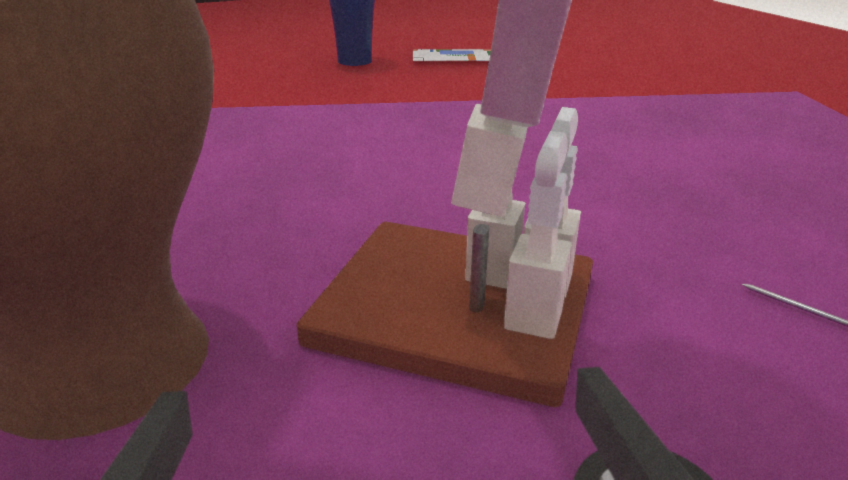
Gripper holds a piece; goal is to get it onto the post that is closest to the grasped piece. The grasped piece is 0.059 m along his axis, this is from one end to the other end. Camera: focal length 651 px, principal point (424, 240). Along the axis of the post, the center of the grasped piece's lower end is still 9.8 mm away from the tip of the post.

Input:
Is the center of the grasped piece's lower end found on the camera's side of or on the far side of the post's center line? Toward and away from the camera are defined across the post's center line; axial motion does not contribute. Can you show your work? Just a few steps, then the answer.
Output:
Lower end at (481, 197), post at (481, 229)
Gap along the axis ≈ 9.8 mm
Pushed straight on, it lands at (479, 226)
Its miss has a component of 2.0 px away from the camera
Scale that way ≈ 1.63 px/mm
Offset = 2.0 / 1.63 = 1.2 mm
Final answer: far side
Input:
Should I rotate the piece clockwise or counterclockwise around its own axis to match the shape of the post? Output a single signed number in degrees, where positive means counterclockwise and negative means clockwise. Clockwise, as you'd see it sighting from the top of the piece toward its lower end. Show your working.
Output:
Across its lower end, its midline runs from (455, 191) to (507, 203)
Matched to the post, that would run from (456, 189) to (506, 205)
So it's rolled about 7° counterclockwise
Final answer: -7
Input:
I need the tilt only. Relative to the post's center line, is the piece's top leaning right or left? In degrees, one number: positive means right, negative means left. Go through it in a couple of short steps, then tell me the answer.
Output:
Lower end at (481, 197)
20 mm back along its center line: (496, 134)
If it were straight, that would be at (484, 132)
The difference has a component of 11.4 px right
At about 3.66 px/mm, that's 11.4 / 3.66 = 3.1 mm
Its top leans asin(3.1 / 20) = 9° that way, so its lower end points left
Final answer: 9
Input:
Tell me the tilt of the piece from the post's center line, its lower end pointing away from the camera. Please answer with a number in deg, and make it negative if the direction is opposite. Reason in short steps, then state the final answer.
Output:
If it were straight, the piece would be seen about 64° from end-on
It's seen about 62° from end-on
Its top leans 64 - 62 = 2° towards the camera, so its lower end points away from the camera
Final answer: 2
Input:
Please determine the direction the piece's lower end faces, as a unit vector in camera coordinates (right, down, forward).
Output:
[-0.16, 0.83, 0.54]
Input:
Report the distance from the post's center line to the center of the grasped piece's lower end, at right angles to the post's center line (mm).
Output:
1.3 mm
